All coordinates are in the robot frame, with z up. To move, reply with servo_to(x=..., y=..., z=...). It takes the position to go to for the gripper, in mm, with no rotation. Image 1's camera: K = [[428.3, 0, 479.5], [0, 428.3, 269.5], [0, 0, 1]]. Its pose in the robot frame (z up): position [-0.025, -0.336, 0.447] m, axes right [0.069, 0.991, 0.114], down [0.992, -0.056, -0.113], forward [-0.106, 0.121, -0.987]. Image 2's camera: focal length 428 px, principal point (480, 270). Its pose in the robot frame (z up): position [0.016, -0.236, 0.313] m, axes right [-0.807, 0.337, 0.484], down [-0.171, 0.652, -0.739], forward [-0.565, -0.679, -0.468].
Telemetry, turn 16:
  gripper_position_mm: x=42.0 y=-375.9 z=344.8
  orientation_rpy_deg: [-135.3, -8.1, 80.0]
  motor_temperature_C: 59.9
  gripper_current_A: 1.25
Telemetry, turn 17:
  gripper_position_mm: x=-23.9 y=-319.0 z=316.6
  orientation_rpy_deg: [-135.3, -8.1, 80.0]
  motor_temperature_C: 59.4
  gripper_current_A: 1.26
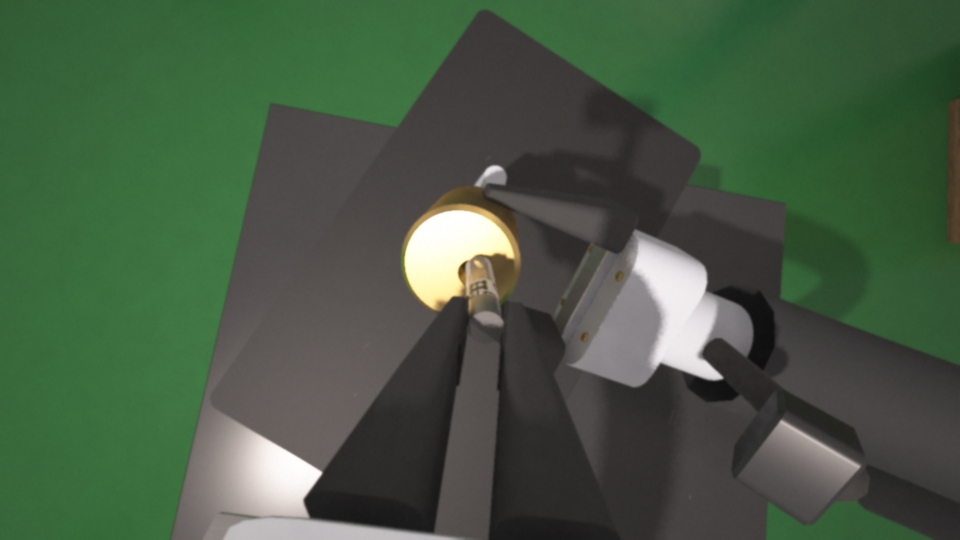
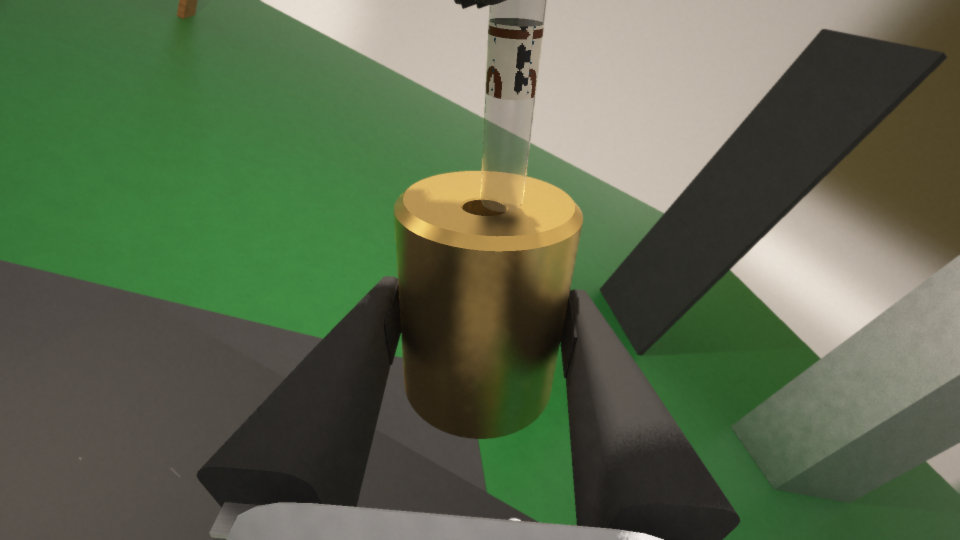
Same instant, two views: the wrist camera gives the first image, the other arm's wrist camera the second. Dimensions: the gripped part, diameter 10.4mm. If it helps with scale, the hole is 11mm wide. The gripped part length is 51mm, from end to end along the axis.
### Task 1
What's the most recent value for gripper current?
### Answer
1.26 A

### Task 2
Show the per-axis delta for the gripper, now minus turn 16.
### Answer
x=-65.9 y=56.9 z=-28.2

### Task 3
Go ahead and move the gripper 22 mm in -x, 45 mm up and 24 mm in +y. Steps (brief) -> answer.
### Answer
Now at x=-23.9 y=-319.0 z=316.6
Move by x=-22.0 y=24.0 z=45.0
x: -23.9 - 22.0 = -45.9
y: -319.0 + 24.0 = -295.0
z: 316.6 + 45.0 = 361.6
Answer: servo_to(x=-45.9, y=-295.0, z=361.6)

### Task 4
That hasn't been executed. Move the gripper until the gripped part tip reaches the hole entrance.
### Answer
servo_to(x=-22.0, y=-321.5, z=313.1)
